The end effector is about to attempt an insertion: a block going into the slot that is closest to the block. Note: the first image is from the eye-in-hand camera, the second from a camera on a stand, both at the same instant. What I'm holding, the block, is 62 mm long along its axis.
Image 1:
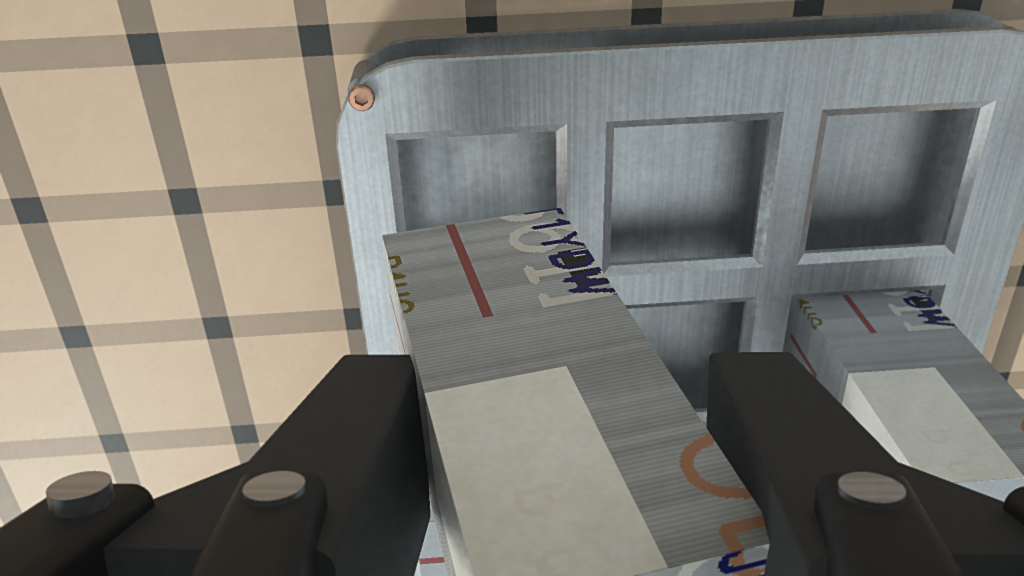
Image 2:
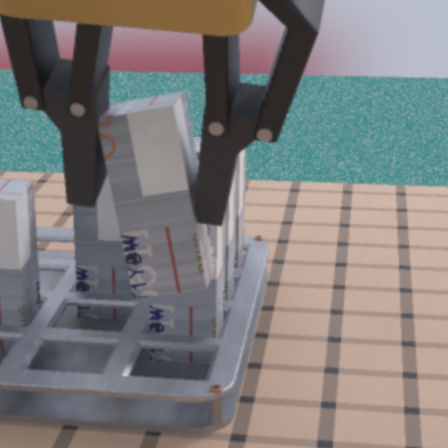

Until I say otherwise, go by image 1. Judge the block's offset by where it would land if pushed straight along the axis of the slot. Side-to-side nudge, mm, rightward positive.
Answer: 2 mm

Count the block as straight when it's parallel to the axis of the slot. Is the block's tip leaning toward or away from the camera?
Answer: It's leaning toward the camera.

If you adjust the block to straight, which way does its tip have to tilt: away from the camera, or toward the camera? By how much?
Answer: Away from the camera, 2 degrees

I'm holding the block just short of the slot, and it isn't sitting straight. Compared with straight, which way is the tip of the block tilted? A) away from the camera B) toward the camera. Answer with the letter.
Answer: B

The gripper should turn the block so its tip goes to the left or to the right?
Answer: So the tip goes to the right.

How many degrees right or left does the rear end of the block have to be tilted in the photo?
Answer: 11° left.

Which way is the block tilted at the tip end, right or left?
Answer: Left

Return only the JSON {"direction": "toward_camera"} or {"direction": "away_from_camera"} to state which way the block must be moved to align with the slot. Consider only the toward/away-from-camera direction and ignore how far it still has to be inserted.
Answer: {"direction": "away_from_camera"}
